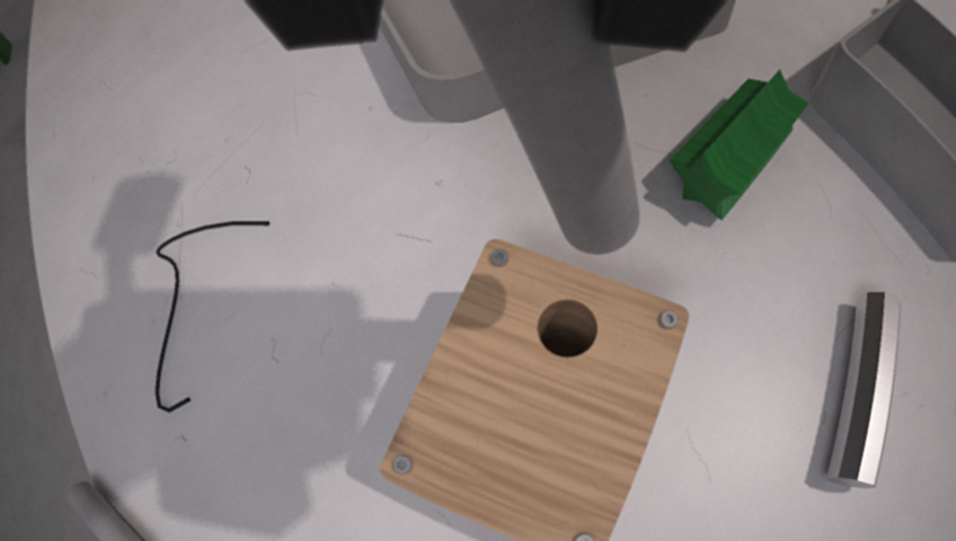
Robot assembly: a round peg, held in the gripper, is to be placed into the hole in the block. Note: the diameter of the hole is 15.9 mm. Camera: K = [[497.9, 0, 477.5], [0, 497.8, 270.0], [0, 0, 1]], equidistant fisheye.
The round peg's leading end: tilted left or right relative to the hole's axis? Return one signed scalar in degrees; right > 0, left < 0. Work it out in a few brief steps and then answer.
Leading end at (601, 222)
50 mm back along its center line: (530, 8)
If it were straight, that would be at (644, 3)
The difference has a component of 113.0 px left
At about 9.28 px/mm, that's 113.0 / 9.28 = 12.2 mm
Its top leans asin(12.2 / 50) = 14° that way, so its leading end points right
=> 14
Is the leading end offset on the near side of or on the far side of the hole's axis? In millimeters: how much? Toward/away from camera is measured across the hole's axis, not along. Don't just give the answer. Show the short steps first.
Leading end at (601, 222), hole at (567, 328)
Gap along the axis ≈ 42.6 mm
Pushed straight in, it lands at (582, 298)
Its miss has a component of 31.8 px to the far side
Scale that way ≈ 3.6 px/mm
Offset = 31.8 / 3.6 = 8.8 mm
=> Far side, 8.8 mm
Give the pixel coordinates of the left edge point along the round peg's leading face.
(573, 219)
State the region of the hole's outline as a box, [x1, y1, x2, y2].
[537, 299, 597, 357]
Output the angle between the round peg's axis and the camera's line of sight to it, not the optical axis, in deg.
30°
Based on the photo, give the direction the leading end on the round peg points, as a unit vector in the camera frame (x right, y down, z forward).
[0.35, 0.39, 0.85]
